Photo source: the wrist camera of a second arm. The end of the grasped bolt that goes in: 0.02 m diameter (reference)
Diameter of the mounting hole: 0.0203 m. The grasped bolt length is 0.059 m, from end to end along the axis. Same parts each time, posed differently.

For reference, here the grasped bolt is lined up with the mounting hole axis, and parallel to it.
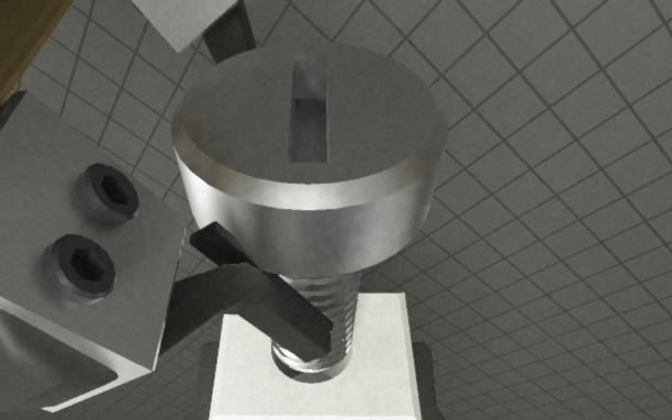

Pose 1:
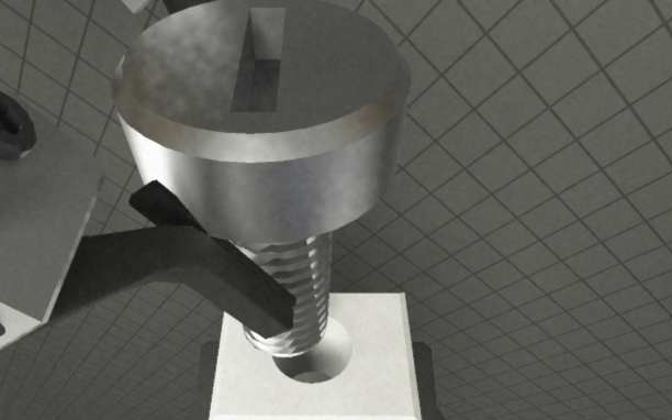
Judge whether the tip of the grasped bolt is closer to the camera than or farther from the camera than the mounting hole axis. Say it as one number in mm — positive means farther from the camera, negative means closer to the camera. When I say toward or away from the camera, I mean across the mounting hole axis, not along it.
0.9
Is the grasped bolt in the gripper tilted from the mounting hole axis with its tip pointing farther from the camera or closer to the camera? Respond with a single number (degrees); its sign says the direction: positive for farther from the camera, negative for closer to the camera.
0
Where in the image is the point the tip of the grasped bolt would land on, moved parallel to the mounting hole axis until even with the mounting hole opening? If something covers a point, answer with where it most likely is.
x=287, y=344

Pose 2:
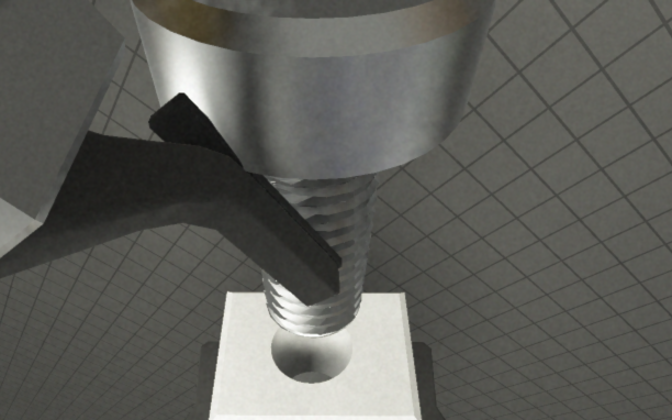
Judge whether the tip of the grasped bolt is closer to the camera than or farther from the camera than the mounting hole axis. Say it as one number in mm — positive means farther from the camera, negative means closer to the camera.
-2.0
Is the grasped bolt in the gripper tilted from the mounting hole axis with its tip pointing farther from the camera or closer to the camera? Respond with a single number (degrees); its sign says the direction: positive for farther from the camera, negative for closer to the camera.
0
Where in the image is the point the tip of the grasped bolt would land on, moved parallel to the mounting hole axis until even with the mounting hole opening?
x=313, y=353

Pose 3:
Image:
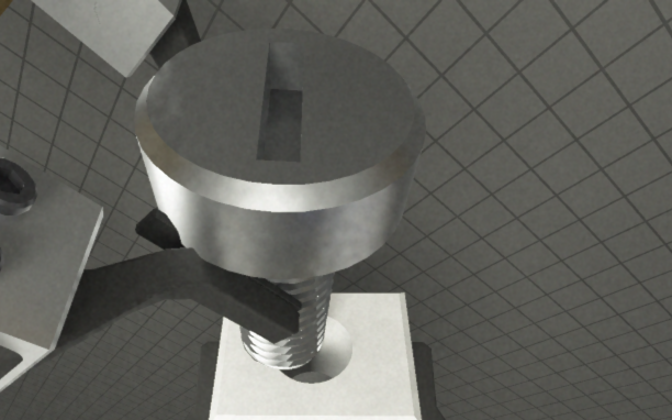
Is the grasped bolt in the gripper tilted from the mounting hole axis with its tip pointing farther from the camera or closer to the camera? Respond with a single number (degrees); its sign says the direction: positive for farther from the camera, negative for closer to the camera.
2
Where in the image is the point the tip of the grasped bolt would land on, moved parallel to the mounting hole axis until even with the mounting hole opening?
x=284, y=348

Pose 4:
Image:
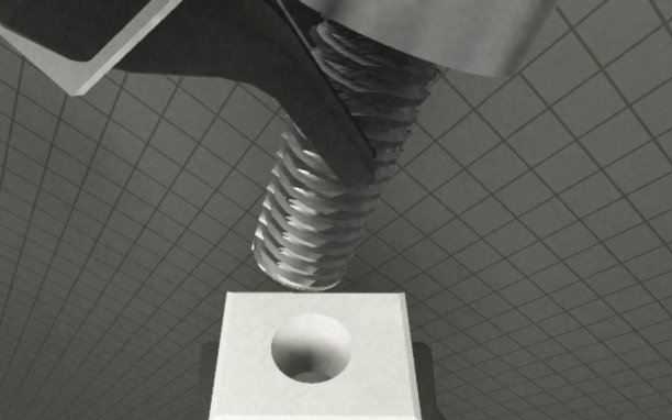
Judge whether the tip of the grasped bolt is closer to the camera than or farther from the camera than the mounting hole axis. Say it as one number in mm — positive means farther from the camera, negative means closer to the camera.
4.3
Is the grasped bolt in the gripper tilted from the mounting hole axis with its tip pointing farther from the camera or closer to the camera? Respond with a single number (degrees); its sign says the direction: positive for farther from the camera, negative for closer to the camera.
-8
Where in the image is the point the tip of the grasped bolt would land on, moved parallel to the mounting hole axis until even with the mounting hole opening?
x=301, y=332

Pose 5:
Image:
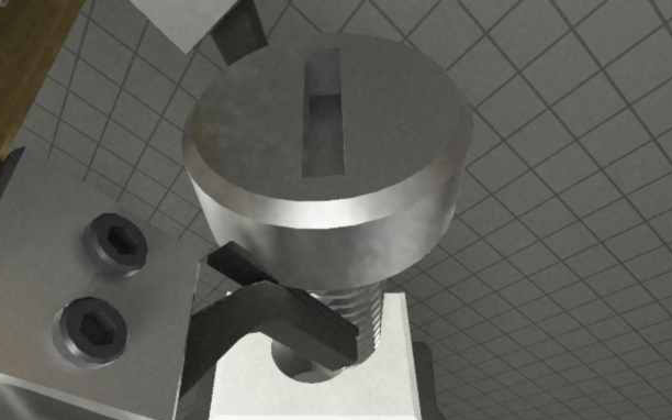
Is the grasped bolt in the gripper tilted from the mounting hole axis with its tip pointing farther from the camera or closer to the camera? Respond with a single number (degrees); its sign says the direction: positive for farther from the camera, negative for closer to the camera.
4
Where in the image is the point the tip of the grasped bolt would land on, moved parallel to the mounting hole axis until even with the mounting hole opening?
x=338, y=347

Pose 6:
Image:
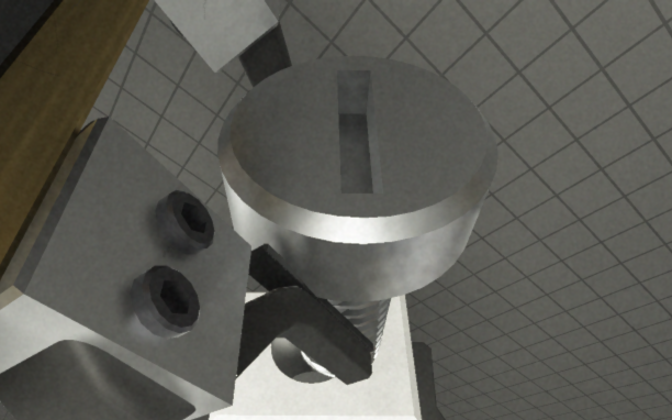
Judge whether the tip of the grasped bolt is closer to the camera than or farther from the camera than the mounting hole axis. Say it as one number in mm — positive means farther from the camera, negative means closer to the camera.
-0.2
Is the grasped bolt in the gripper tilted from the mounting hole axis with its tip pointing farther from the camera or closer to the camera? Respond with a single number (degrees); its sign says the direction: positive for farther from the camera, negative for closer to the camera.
3
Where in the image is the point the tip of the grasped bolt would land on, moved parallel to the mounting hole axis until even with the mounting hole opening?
x=338, y=348

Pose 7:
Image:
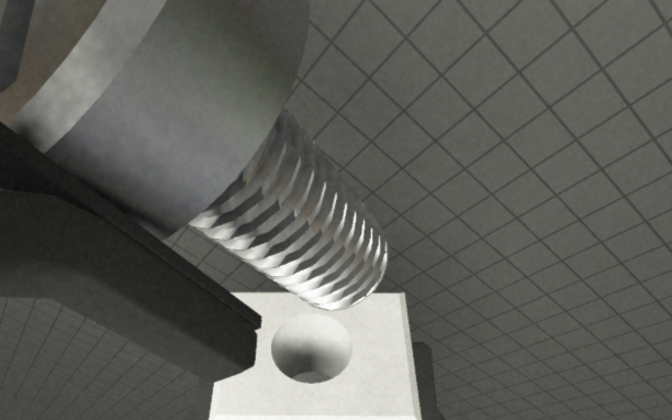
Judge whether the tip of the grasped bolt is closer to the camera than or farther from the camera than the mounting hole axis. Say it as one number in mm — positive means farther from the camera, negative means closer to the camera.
-1.3
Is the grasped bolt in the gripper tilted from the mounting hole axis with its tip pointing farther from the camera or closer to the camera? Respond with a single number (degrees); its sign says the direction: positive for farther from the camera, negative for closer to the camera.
16
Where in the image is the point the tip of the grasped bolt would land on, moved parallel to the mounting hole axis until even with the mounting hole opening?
x=335, y=352
